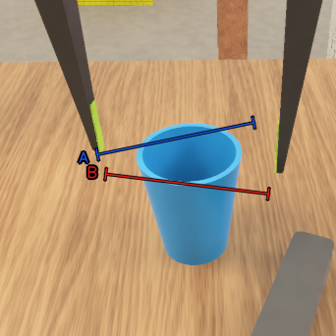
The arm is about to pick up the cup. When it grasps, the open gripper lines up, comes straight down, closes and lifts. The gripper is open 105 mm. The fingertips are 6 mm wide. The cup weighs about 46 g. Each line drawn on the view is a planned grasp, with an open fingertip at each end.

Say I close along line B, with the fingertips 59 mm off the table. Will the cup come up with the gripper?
Yes
